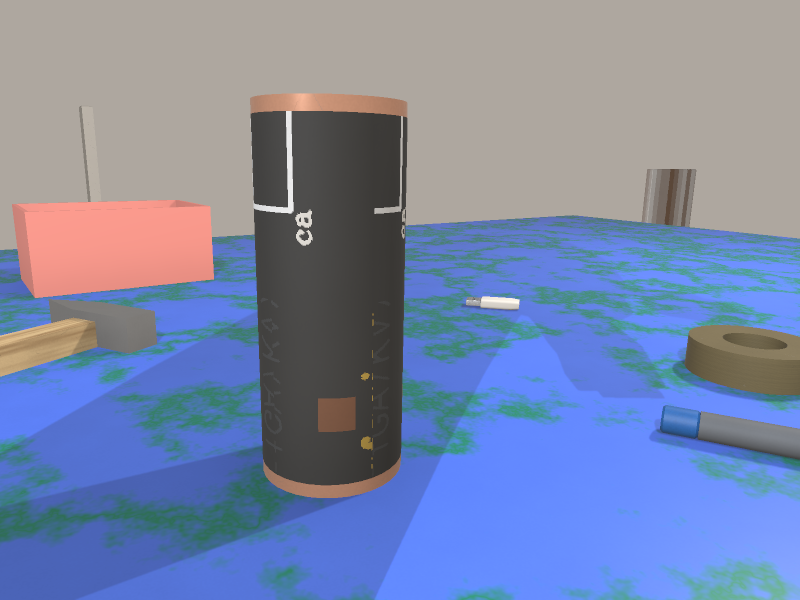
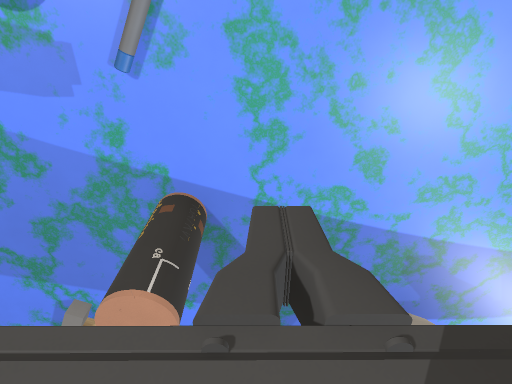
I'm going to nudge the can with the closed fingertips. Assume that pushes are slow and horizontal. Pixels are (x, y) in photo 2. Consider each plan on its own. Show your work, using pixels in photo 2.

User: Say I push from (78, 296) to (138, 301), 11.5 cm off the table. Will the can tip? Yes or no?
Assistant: Center of mass: (164, 256)
The push is 11.5 cm up, and the edge of the base is 2.6 cm past the center of mass.
Tipping takes table friction over about 0.2, and most tables have more.
Answer: Yes

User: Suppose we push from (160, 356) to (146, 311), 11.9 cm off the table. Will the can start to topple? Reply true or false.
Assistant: Center of mass: (164, 256)
The push is 11.9 cm up, and the edge of the base is 2.6 cm past the center of mass.
Tipping takes table friction over about 0.2, and most tables have more.
Answer: true
